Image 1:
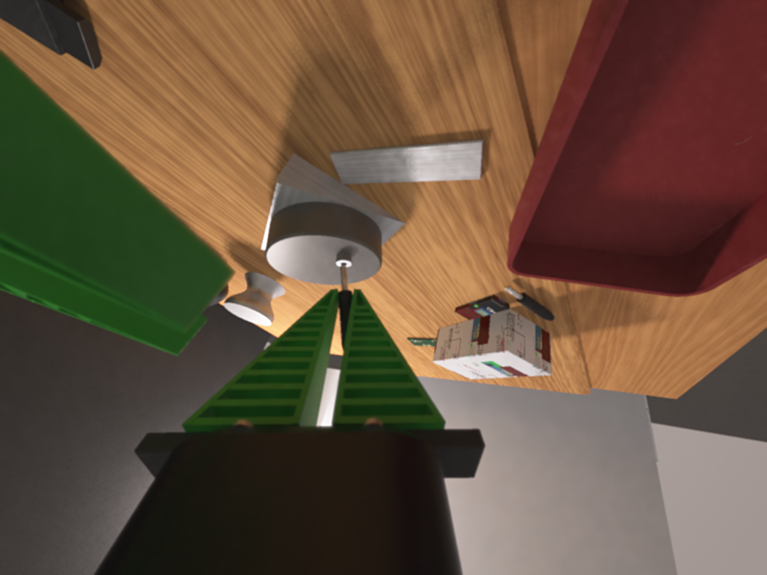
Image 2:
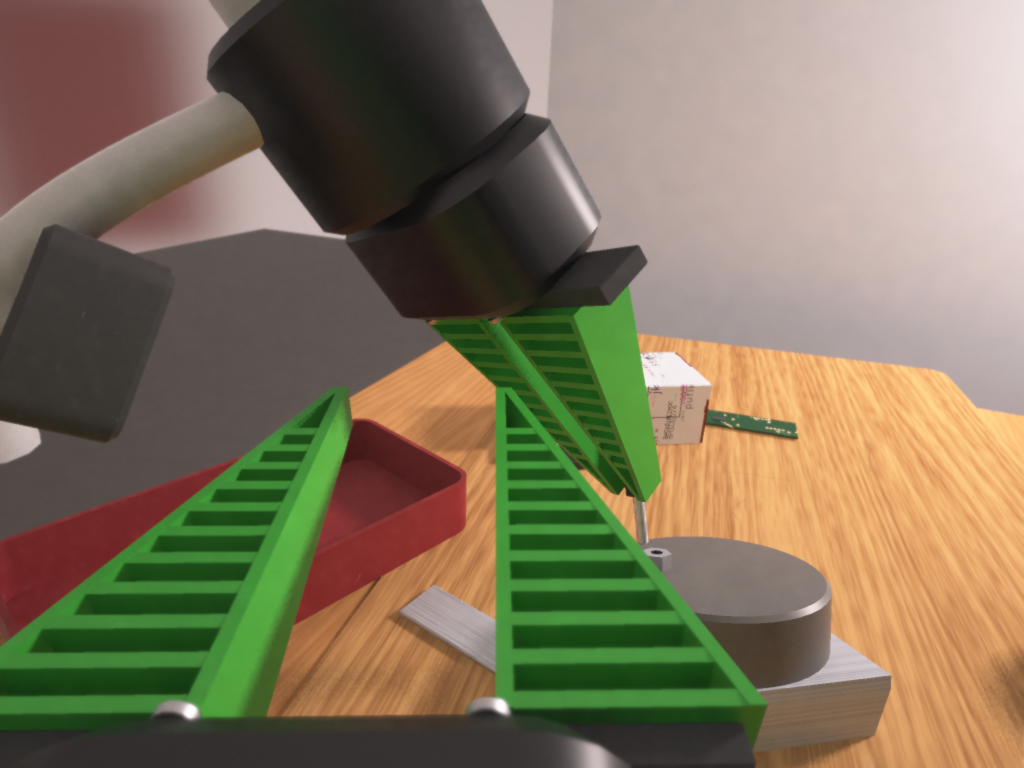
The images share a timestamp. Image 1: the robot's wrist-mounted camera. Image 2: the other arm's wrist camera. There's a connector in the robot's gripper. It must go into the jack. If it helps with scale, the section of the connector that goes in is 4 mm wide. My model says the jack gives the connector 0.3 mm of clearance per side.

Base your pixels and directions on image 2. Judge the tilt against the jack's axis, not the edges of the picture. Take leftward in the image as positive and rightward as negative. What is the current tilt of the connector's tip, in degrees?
-6°
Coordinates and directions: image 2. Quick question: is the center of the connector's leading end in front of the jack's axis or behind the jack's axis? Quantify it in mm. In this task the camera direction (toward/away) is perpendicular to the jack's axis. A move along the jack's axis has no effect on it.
in front, 4.9 mm
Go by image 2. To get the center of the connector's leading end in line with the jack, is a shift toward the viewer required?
no
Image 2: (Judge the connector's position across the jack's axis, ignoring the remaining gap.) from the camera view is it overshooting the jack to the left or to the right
to the left
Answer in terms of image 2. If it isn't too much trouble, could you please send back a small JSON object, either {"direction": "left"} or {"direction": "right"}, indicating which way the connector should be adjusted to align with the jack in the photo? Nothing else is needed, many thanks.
{"direction": "right"}
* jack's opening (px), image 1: (343, 263)
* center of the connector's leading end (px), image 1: (343, 265)
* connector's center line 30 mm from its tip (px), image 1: (346, 311)
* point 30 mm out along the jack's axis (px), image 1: (341, 307)
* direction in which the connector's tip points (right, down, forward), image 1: [-0.13, -0.92, 0.38]
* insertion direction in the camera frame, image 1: [-0.01, -0.93, 0.36]
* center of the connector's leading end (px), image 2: (643, 543)
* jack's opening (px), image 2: (656, 552)
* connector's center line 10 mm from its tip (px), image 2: (640, 516)
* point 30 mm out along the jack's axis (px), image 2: (656, 472)
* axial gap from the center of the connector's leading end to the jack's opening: 4.8 mm
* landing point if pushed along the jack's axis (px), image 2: (642, 556)
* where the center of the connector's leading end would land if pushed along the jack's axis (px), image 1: (343, 258)
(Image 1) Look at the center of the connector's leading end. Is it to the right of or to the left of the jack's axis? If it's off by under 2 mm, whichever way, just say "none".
none
